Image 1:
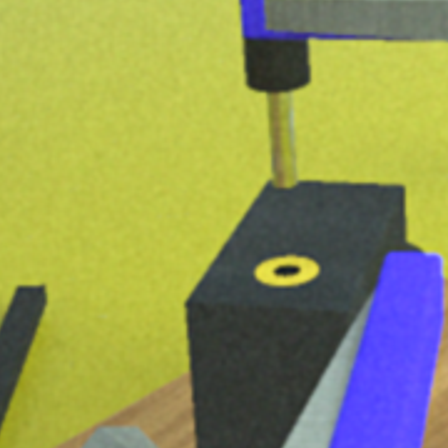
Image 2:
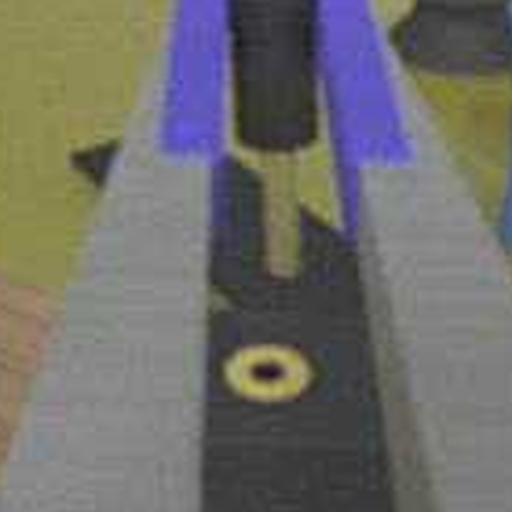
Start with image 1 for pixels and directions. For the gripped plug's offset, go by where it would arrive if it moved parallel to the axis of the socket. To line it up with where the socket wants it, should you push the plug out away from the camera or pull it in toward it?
Pull in

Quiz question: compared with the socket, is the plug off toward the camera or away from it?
Away from it

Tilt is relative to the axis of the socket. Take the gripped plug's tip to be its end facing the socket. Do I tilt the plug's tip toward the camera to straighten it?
Yes.

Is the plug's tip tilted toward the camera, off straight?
No.
